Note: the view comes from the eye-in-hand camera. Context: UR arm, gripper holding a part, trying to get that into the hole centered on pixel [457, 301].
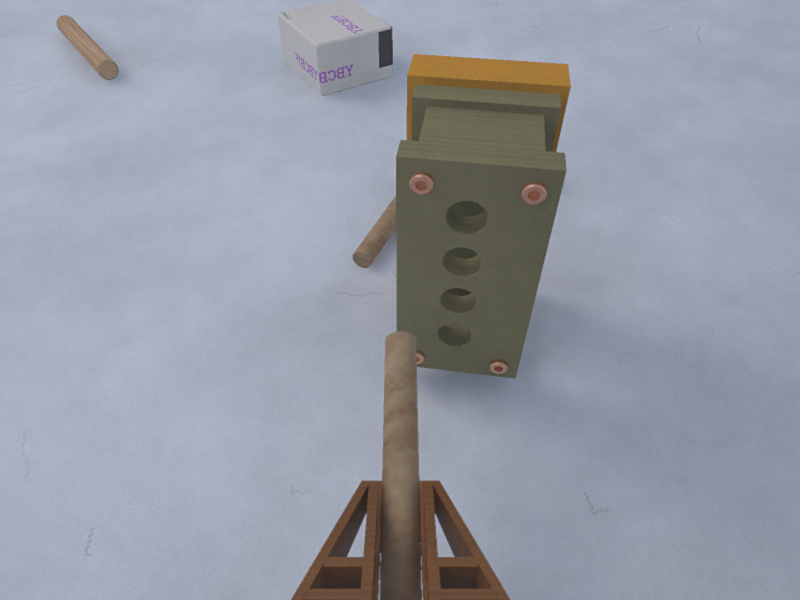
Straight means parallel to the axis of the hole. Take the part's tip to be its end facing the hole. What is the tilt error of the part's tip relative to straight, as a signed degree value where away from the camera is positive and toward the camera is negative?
-2°
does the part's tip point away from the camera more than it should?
no
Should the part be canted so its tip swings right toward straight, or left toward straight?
Right
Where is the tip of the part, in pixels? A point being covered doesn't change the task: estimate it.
(400, 340)
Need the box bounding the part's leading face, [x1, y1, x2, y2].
[385, 331, 416, 350]
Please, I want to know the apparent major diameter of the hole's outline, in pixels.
36 px
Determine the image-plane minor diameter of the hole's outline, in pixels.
25 px
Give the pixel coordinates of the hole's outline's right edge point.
(475, 304)
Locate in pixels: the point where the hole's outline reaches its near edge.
(460, 289)
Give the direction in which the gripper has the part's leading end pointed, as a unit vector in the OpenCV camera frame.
[0.00, -0.75, 0.66]
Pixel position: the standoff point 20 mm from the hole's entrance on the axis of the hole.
(451, 364)
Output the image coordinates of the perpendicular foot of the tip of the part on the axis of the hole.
(452, 348)
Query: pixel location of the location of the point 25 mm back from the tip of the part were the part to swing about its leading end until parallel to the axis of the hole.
(383, 433)
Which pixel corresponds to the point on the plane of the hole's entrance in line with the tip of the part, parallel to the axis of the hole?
(409, 294)
